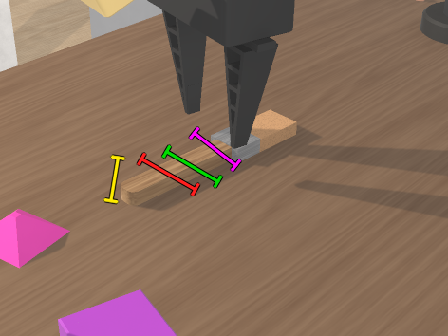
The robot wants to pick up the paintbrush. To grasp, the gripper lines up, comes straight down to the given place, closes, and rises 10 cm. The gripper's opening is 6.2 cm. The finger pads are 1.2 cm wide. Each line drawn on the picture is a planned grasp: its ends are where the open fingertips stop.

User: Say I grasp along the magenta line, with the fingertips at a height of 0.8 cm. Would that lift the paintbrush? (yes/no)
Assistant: yes
